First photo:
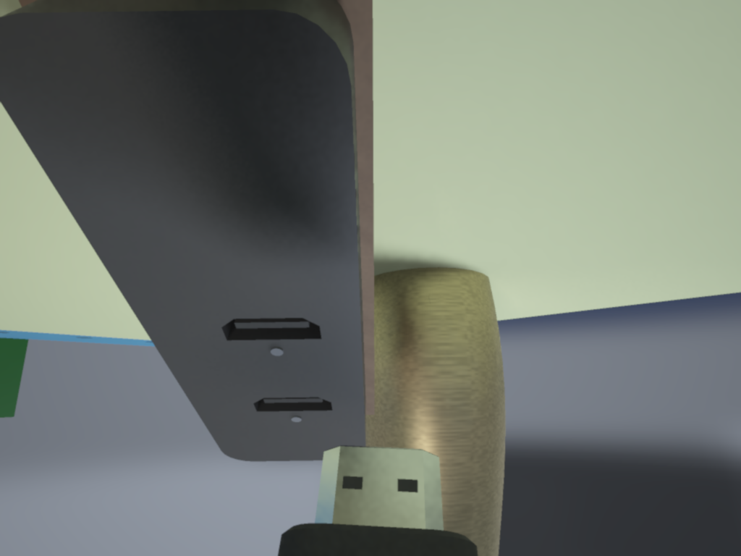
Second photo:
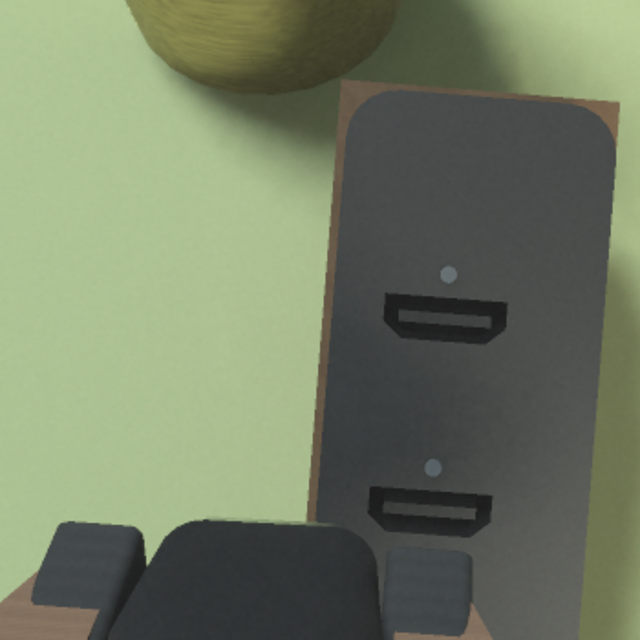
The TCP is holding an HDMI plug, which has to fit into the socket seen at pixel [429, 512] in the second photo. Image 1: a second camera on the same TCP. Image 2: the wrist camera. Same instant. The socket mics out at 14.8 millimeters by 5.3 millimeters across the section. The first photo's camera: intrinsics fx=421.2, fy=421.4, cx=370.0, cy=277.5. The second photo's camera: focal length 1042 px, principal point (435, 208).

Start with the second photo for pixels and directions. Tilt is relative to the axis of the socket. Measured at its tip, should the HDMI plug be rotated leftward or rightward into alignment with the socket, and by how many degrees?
Rightward, 3.7°
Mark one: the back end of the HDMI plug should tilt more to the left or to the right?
left
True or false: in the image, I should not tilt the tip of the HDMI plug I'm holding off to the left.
True
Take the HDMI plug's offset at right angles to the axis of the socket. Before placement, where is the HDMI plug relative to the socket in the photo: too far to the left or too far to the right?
It's too far to the left.
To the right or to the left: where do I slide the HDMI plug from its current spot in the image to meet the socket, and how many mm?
To the right, 16.2 mm
